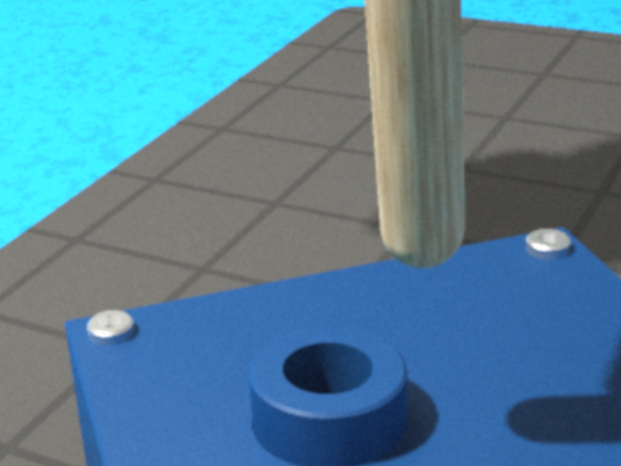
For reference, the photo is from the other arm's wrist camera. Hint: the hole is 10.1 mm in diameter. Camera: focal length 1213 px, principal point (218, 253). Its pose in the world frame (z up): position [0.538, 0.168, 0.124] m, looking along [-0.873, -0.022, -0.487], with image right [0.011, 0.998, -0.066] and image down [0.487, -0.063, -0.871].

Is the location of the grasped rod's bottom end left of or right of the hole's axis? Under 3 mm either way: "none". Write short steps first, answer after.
Bottom at (423, 258), hole at (327, 367)
Gap along the axis ≈ 16.1 mm
Pushed straight in, it lands at (421, 387)
Its miss has a component of 93.6 px right
Scale that way ≈ 9.16 px/mm
Offset = 93.6 / 9.16 = 10.2 mm
Final answer: right
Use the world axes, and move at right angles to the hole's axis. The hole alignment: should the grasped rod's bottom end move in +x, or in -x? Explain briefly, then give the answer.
Move right ≈ -10.2 mm, along [0.12, 0.99, 0.00]
Move away from the camera ≈ 3.7 mm, along [-0.99, 0.12, 0.00]
x: -10.2 × 0.12 + 3.7 × -0.99 = -4.9 mm
Final answer: -x
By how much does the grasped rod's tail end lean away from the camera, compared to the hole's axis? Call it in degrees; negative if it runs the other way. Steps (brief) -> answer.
If it were straight, the grasped rod would be seen about 60° from end-on
It's seen about 52° from end-on
Its tail end leans 60 - 52 = 8° toward the camera, so its bottom points away from the camera
Final answer: -8
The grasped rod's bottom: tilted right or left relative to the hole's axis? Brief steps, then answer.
Bottom at (423, 258)
20 mm back along its center line: (416, 87)
If it were straight, that would be at (427, 73)
The difference has a component of 11.9 px left
At about 10.92 px/mm, that's 11.9 / 10.92 = 1.1 mm
Its tail end leans asin(1.1 / 20) = 3° that way, so its bottom points right
Final answer: right
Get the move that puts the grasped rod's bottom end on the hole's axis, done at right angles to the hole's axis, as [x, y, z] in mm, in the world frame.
[-4.9, -9.7, 0.0]
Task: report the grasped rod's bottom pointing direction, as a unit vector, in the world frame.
[-0.14, 0.07, -0.99]
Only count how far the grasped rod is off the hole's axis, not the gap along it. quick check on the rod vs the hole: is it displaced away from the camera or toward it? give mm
toward the camera, 3.7 mm
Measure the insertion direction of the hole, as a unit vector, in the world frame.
[0.00, 0.00, -1.00]
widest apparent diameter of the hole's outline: 90 px
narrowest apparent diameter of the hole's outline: 51 px
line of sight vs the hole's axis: 55°
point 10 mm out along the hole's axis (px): (325, 291)
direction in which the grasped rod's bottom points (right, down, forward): [0.13, 0.79, 0.60]
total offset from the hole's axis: 10.9 mm
